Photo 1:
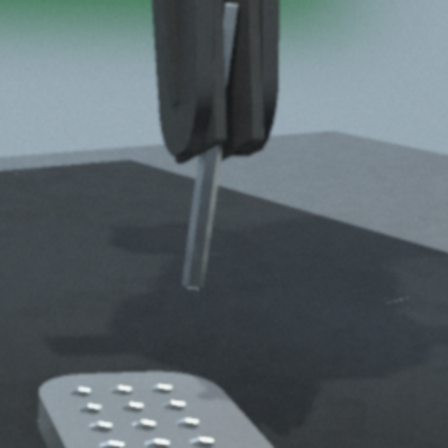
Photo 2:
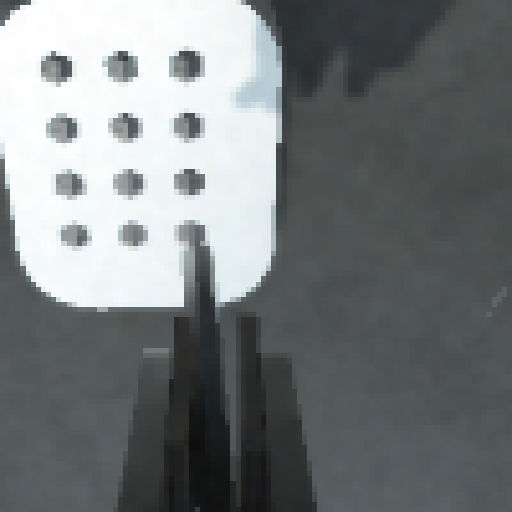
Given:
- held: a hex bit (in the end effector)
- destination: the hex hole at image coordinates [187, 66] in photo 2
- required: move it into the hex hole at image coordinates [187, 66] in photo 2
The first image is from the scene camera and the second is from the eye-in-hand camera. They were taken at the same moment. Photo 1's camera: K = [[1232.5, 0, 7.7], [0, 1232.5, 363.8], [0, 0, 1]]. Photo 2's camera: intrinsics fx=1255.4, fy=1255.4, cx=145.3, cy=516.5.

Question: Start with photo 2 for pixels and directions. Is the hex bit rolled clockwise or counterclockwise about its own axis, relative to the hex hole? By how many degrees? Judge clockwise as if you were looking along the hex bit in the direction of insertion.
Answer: Hard to tell from this view: probably between 9 degrees clockwise and 33 degrees counterclockwise. A closer look or another angle would help.
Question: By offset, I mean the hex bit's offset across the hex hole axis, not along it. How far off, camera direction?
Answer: 9 mm too far from the camera.
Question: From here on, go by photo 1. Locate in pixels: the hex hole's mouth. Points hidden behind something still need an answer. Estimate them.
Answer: (162, 389)
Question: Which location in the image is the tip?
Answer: (192, 286)
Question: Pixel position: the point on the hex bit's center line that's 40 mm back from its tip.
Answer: (224, 48)
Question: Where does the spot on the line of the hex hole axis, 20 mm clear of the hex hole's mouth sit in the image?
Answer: (170, 285)
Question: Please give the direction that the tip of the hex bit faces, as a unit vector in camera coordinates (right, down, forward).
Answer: [-0.08, 0.94, 0.32]
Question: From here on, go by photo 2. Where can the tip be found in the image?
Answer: (197, 251)
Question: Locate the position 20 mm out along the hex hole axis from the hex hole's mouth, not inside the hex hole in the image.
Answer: (184, 173)
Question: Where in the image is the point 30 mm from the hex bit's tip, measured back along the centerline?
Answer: (213, 456)
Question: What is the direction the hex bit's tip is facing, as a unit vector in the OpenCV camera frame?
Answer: [-0.03, -0.79, 0.61]
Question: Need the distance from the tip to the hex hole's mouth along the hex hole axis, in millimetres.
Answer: 22 mm
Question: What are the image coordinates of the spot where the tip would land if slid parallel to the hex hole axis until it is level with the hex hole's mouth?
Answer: (198, 131)
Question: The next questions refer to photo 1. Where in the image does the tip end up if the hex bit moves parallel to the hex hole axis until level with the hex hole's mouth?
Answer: (183, 407)
